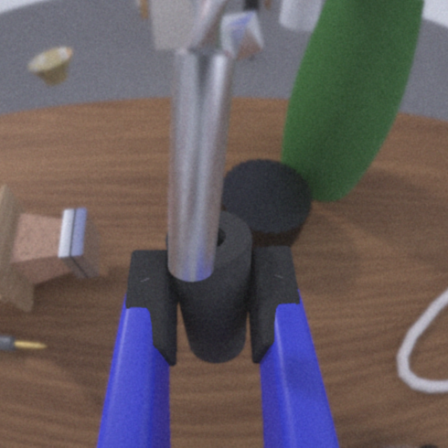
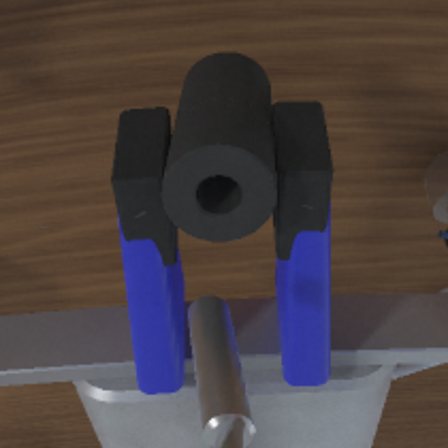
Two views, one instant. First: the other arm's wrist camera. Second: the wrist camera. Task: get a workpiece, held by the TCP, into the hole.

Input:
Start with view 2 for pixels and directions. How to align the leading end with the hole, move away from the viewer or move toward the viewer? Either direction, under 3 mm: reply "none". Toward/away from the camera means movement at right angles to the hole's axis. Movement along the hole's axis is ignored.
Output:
toward

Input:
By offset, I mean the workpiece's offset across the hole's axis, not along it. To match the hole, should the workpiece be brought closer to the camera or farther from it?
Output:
Closer

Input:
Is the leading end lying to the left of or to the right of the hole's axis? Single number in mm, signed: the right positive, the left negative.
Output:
-0.5

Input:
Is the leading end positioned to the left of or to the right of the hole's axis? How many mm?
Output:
0.5 mm left

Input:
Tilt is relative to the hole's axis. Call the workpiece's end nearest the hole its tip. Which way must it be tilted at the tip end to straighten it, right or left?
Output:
right

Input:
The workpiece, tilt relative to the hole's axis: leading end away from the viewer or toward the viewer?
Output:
away

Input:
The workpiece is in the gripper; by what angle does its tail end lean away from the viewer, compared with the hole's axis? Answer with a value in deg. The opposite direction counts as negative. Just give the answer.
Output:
-8.1

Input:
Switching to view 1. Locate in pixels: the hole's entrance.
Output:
[208, 235]

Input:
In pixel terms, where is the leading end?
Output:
[191, 269]

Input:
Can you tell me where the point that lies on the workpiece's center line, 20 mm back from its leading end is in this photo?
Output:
[199, 131]

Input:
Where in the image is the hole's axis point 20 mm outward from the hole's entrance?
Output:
[201, 142]

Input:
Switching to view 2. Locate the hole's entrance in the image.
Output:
[219, 196]

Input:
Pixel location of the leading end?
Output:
[208, 311]

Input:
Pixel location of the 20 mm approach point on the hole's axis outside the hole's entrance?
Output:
[214, 276]

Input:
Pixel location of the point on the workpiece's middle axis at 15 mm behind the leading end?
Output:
[217, 368]

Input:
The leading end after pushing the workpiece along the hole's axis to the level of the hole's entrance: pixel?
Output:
[210, 280]

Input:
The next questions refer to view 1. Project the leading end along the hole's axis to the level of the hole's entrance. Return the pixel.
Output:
[195, 301]
